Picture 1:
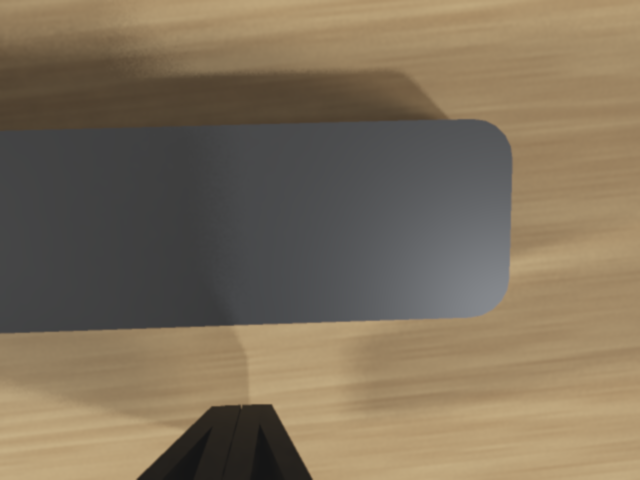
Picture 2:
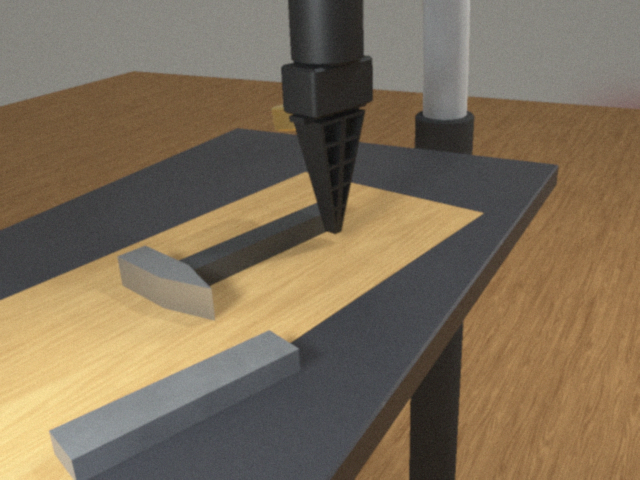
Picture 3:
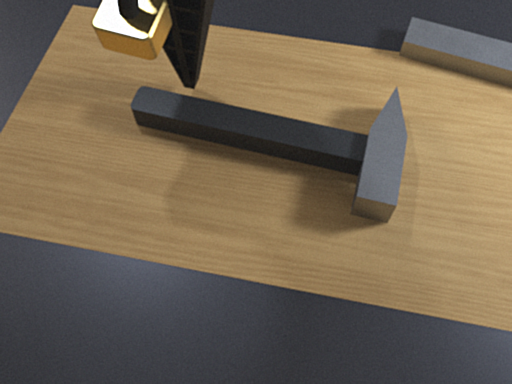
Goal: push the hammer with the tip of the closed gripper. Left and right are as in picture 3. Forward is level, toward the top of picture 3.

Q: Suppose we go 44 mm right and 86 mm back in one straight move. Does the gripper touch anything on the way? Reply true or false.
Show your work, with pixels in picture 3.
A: Path of the gripper's tip: (191, 82) to (239, 163)
Height above the table: 12 mm to 12 mm
After 21 mm, a finger hits the hammer at (196, 97).
Answer: true
